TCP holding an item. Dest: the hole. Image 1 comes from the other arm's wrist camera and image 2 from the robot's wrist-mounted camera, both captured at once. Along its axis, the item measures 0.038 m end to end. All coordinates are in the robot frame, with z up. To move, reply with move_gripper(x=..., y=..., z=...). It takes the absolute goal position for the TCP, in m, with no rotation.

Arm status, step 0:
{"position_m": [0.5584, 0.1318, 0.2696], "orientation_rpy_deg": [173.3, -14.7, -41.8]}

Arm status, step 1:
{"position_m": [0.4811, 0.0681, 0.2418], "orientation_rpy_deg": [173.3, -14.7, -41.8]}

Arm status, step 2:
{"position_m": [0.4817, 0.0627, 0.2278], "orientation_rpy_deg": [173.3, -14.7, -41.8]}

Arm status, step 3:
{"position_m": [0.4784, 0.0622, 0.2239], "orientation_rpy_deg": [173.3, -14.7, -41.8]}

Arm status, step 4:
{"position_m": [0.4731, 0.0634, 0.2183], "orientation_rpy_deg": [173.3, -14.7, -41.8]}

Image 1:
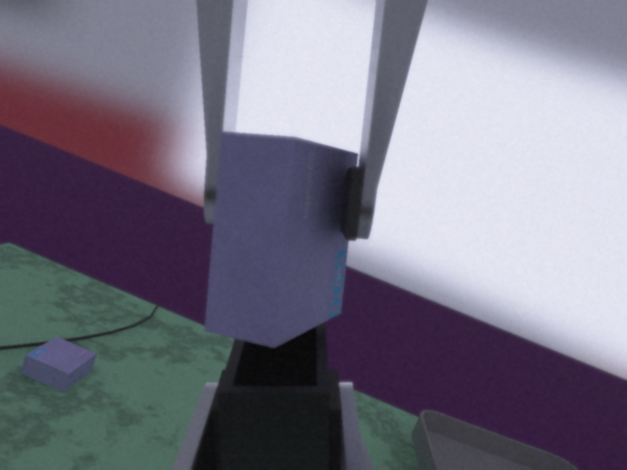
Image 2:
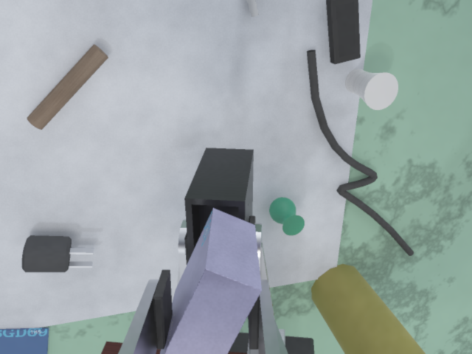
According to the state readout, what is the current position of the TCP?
[0.4731, 0.0634, 0.2183]
